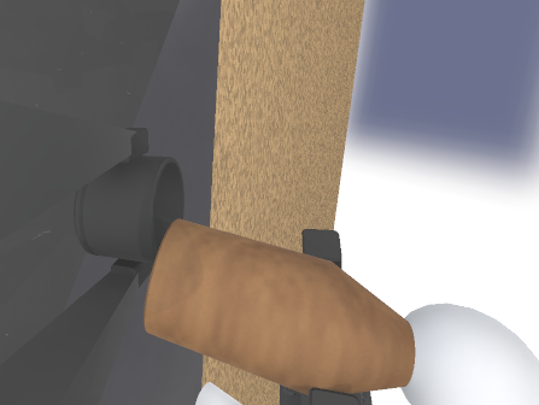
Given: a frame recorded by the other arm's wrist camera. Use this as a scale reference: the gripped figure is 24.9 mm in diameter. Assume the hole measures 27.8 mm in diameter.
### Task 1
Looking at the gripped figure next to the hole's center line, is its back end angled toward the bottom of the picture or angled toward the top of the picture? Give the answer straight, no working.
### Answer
Down

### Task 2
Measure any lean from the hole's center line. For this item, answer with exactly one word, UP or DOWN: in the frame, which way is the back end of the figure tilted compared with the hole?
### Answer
DOWN

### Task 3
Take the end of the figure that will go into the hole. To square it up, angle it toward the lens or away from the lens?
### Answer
Away from the lens

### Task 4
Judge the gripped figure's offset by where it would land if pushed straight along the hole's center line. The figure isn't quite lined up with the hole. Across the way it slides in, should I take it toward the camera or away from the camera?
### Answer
away

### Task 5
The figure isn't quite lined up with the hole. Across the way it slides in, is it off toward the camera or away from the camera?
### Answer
toward

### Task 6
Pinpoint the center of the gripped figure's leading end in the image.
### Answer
[163, 272]

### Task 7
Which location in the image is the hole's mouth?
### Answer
[170, 209]

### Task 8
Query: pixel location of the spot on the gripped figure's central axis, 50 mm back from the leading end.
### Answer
[415, 356]

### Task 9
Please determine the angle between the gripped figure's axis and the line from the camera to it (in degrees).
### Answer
79°

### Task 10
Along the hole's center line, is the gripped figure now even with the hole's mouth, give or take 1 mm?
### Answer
No

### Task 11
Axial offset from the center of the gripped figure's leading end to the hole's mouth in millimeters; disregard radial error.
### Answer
6.4 mm

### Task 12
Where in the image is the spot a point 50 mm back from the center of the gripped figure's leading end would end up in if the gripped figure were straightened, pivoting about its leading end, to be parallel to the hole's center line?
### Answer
[424, 311]

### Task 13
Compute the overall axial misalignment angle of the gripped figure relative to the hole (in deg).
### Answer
11°
